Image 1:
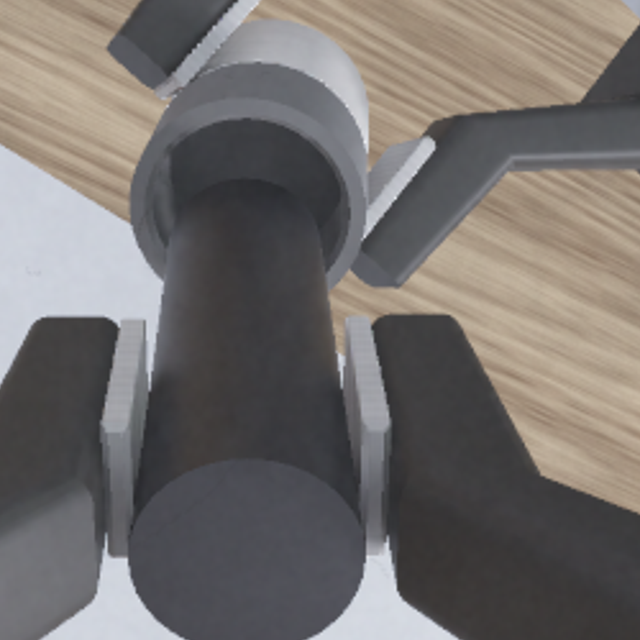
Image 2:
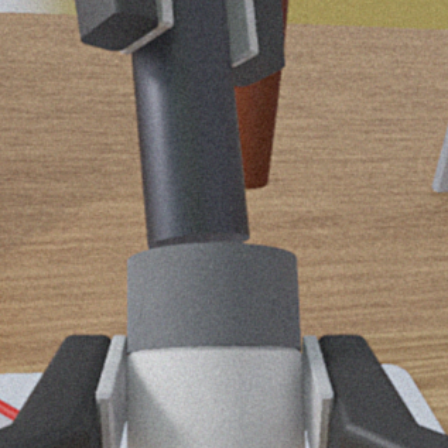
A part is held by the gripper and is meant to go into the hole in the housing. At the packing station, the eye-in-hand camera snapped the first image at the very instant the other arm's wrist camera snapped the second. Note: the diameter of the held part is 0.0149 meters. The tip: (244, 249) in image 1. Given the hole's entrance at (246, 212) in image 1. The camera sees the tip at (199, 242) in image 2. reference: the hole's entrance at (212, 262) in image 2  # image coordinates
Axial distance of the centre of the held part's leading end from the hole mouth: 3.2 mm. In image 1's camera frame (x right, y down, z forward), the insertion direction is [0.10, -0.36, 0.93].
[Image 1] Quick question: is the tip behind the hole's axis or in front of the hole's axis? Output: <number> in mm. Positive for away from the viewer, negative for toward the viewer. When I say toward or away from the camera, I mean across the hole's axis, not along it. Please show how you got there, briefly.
Image 1: tip at (244, 249), hole at (246, 212)
Image 2: tip at (199, 242), hole at (212, 262)
Let g be the gap along the axis, d the offset away from image 1's camera, and s the offset to the right in image 1
s ≈ 0.7 mm
In image 1 it looks 3.5 mm out along the axis: 0.4 g + 0.92 d - 0.01 s = 3.5
In image 2 it looks 2.8 mm out along the axis: 0.98 g - 0.18 d + 0.1 s = 2.8
Solving: g = 3.2 mm, d = 2.4 mm
=> 2.4
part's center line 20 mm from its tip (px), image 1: (245, 350)
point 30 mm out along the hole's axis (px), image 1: (208, 363)
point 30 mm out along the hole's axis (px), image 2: (208, 64)
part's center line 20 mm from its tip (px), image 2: (186, 109)
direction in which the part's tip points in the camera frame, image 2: [0.10, 0.99, -0.13]
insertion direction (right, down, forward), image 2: [0.02, 0.98, -0.20]
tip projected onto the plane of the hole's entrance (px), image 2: (199, 264)
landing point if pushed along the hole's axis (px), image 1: (248, 235)

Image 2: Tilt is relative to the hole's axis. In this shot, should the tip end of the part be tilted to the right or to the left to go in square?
It should be tilted to the left.

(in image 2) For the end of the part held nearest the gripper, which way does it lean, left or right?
left
